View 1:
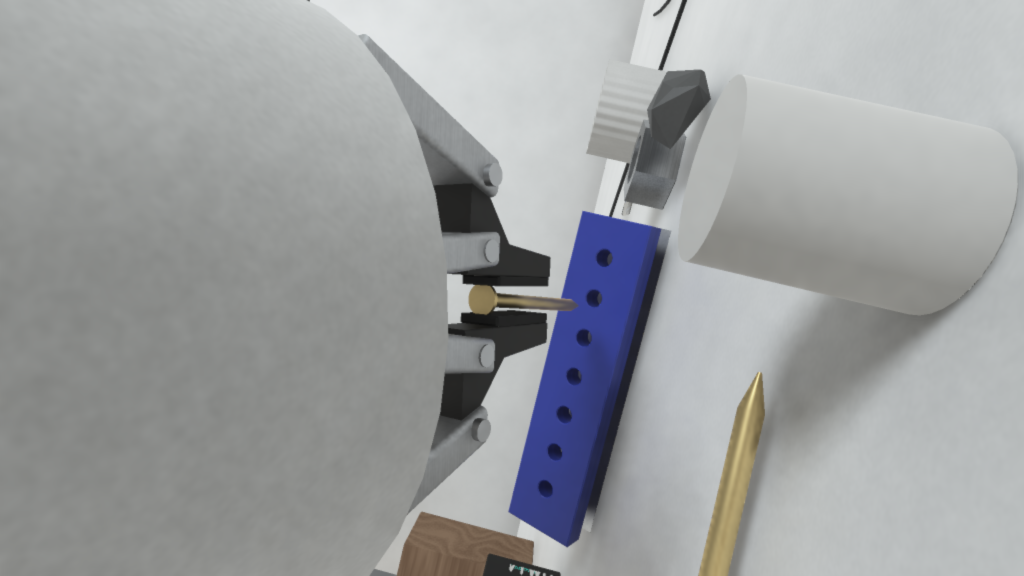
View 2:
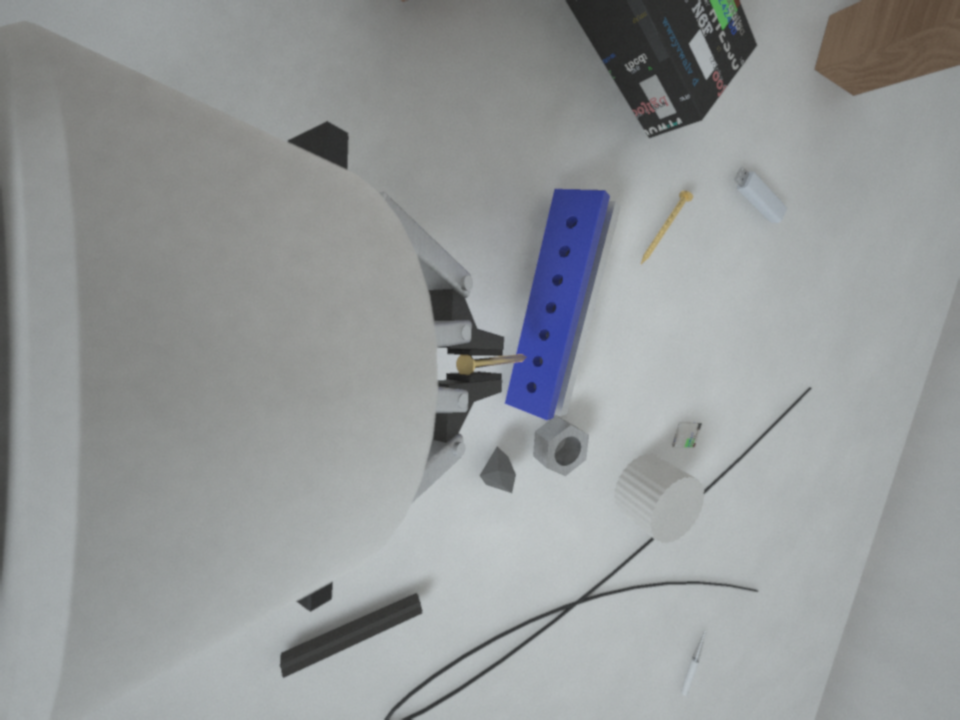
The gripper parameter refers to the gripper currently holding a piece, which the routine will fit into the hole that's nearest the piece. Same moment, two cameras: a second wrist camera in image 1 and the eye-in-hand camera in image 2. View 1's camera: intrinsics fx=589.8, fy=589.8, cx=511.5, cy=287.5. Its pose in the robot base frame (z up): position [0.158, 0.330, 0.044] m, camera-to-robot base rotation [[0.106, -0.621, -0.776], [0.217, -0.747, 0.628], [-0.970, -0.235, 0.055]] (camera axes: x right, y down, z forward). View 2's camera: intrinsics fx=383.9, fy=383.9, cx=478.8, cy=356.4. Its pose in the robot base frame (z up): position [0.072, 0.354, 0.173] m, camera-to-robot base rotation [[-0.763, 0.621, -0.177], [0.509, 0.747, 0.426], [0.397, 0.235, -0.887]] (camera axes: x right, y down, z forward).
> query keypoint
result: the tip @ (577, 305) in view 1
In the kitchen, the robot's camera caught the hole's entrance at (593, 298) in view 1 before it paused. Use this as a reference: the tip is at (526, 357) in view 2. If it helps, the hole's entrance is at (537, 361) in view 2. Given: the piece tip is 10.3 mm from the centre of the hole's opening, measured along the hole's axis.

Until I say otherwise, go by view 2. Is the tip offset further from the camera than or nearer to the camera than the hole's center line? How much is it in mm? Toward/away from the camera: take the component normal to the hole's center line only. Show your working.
View 2: tip at (526, 357), hole at (537, 361)
View 1: tip at (577, 305), hole at (593, 298)
Let g be the gap along the axis, d the offset away from view 2's camera, and s the offset downward in view 2
s ≈ -2.0 mm
In view 2 it looks 4.6 mm out along the axis: 0.44 g + 0.9 d + 0.01 s = 4.6
In view 1 it looks 4.4 mm out along the axis: 0.45 g - 0.89 d + 0.03 s = 4.4
Solving: g = 10.2 mm, d = 0.1 mm
=> 0.1 mm further
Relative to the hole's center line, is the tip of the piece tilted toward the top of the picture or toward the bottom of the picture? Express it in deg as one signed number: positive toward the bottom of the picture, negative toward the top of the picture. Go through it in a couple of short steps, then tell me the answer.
Tip at (526, 357)
30 mm back along its center line: (488, 361)
If it were straight, that would be at (488, 358)
The difference has a component of 3.3 px toward the bottom of the picture
At about 2.71 px/mm, that's 3.3 / 2.71 = 1.2 mm
Its back end leans asin(1.2 / 30) = 2° that way, so its tip points toward the top of the picture
=> -2
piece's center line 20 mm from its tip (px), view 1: (540, 303)
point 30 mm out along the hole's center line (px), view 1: (540, 298)
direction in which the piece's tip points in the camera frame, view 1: [0.57, 0.06, 0.82]
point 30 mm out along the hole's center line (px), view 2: (503, 363)
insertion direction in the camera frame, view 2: [0.57, -0.02, 0.82]
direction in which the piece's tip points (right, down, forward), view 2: [0.57, -0.06, 0.82]
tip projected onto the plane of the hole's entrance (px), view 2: (537, 356)
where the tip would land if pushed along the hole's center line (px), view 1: (594, 305)
